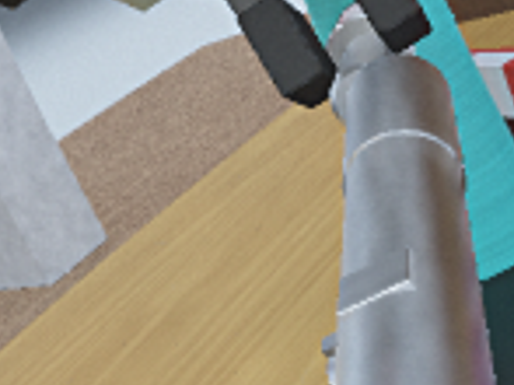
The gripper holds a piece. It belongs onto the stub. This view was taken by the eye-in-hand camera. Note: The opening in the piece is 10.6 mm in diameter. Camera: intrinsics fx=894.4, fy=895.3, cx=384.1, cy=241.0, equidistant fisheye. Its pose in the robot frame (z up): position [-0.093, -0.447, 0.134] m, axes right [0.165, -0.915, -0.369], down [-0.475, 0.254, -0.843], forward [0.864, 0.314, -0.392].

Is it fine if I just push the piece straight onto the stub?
Not yet. Tilt the piece's tail end 15 deg toward the top of the picture, pivoting on its leading end. Shift the piece 5 mm to the left. Then push it straight on.
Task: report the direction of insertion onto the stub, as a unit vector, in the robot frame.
[0.97, 0.23, -0.11]
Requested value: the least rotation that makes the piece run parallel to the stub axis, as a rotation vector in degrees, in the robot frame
[-3, 14, 6]
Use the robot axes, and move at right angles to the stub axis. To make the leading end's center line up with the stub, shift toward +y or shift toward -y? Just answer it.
+y
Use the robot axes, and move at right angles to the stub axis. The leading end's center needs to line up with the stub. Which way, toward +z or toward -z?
+z
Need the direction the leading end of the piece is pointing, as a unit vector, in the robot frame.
[0.98, 0.13, 0.14]
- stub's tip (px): (366, 99)
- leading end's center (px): (399, 101)
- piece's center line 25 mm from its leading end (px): (404, 195)
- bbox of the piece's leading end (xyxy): [347, 53, 451, 147]
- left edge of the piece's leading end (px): (347, 101)
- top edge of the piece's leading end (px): (400, 52)
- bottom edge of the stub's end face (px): (366, 129)
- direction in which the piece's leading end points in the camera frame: [-0.01, -0.55, 0.84]
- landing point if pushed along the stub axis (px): (399, 99)
